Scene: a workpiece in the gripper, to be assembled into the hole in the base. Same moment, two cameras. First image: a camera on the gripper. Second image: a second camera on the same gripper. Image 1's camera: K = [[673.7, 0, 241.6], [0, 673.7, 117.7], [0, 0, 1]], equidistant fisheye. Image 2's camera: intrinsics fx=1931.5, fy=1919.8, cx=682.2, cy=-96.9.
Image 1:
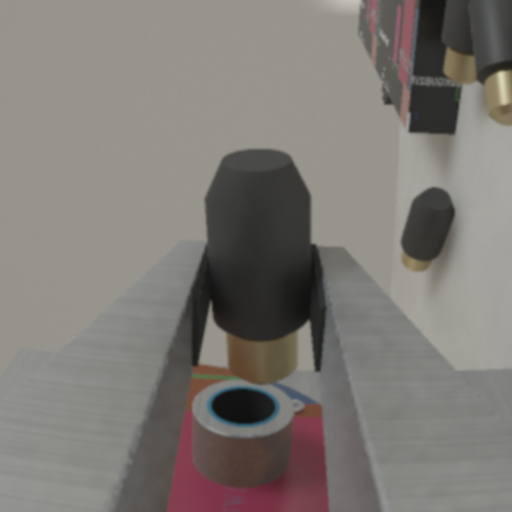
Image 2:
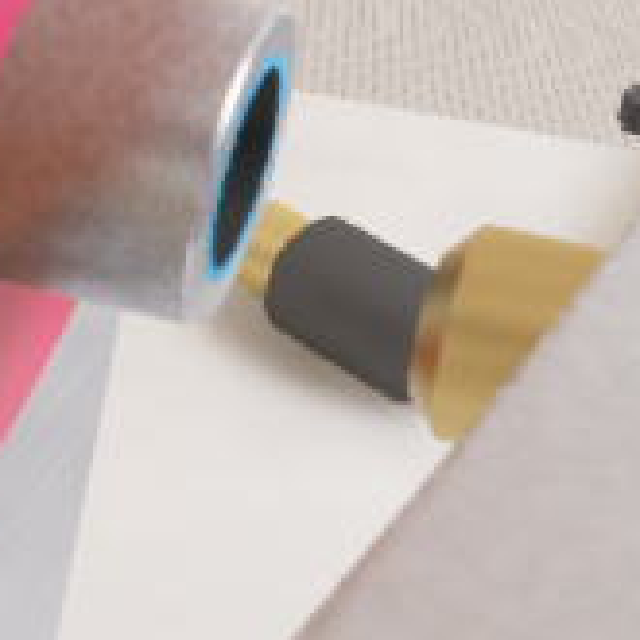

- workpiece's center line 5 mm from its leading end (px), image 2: [506, 339]
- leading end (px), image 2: [431, 323]
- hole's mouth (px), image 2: [246, 166]
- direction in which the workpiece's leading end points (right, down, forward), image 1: [0.04, 0.96, 0.26]
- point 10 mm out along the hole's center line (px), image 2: [387, 201]
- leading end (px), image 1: [263, 370]
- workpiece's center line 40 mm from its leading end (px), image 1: [257, 186]
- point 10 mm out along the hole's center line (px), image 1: [244, 369]
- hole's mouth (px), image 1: [243, 405]
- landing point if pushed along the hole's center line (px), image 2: [198, 265]

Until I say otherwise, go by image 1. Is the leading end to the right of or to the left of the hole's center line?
right

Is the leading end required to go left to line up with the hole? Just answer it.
yes

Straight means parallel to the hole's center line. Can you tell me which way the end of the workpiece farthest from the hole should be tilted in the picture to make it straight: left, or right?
Right

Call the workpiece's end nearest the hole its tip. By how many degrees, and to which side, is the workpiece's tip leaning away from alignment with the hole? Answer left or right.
4 degrees, right
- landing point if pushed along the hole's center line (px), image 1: [259, 430]

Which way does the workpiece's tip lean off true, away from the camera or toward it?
Away

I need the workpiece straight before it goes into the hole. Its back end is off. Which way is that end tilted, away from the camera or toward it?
Toward the camera.

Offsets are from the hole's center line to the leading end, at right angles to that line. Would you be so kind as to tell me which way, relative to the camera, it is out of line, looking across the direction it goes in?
Toward the camera

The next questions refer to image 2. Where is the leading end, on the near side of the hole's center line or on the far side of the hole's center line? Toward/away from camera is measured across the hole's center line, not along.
near side

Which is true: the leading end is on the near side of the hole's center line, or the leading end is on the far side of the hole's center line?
near side
